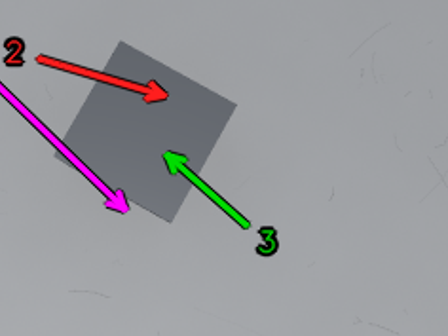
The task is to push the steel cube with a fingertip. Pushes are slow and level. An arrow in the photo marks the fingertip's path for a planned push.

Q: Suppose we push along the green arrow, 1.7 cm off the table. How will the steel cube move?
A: It slides along with almost no turn.
